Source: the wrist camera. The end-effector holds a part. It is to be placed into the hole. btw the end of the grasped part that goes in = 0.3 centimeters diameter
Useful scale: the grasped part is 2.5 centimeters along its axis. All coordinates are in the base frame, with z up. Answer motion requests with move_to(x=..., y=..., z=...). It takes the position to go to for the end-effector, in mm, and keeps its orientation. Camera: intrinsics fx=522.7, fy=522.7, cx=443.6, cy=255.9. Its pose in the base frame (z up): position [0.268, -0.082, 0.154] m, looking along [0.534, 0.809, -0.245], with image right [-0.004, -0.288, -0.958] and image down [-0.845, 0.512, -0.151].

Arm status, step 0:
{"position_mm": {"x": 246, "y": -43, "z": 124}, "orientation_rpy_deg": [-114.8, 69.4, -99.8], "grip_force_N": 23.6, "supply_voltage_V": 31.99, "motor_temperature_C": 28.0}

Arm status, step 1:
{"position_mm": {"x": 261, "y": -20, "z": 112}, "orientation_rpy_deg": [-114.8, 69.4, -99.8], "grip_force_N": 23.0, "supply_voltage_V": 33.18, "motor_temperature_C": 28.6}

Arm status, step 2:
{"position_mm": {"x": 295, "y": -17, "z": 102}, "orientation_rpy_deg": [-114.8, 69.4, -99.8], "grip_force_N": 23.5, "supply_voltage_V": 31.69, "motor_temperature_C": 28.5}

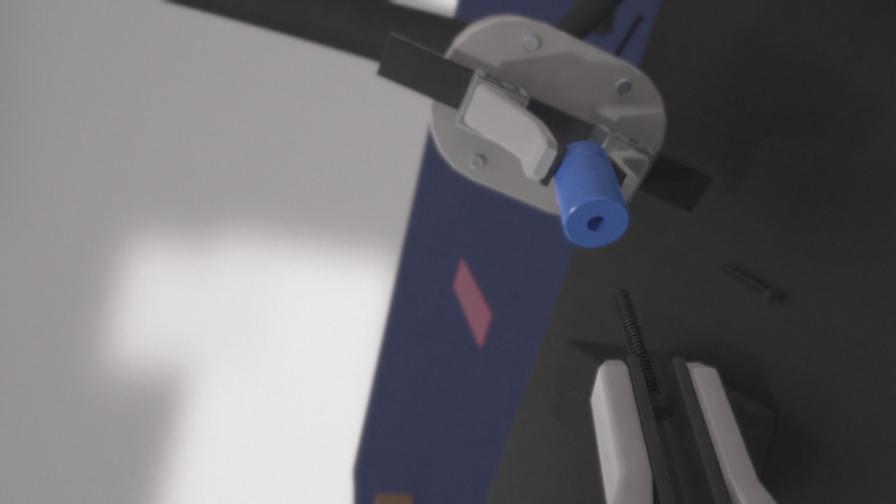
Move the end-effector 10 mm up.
move_to(x=295, y=-17, z=112)
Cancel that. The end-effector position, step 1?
{"x": 261, "y": -20, "z": 112}
